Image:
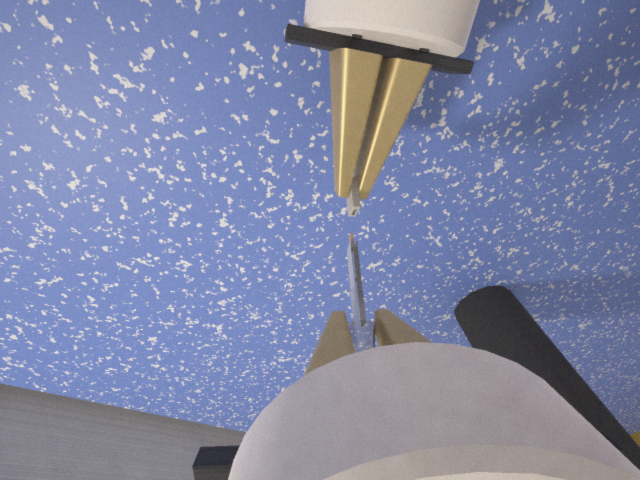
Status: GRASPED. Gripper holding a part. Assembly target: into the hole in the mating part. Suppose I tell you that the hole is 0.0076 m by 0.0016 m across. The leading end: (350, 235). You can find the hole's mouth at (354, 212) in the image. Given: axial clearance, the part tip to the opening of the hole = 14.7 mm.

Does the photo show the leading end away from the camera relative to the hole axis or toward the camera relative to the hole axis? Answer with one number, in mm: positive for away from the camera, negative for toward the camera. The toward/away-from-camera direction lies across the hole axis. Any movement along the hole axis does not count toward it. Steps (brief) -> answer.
Leading end at (350, 235), hole at (354, 212)
Gap along the axis ≈ 14.7 mm
Pushed straight in, it lands at (348, 214)
Its miss has a component of 1.7 px away from the camera
Scale that way ≈ 0.9 px/mm
Offset = 1.7 / 0.9 = 1.9 mm
Answer: +1.9
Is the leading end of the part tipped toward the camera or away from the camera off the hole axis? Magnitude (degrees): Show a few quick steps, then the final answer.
Leading end at (350, 235)
50 mm back along its center line: (359, 319)
If it were straight, that would be at (359, 321)
The difference has a component of 1.4 px toward the camera
At about 0.48 px/mm, that's 1.4 / 0.48 = 2.9 mm
Its rear end leans asin(2.9 / 50) = 3° that way, so its leading end points away from the camera
Answer: Away, 3 deg
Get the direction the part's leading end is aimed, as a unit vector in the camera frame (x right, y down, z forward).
[-0.03, -0.85, 0.53]
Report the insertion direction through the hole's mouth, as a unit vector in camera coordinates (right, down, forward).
[-0.04, -0.88, 0.48]
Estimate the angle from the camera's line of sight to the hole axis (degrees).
57 deg
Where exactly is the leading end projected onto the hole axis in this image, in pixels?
(356, 233)
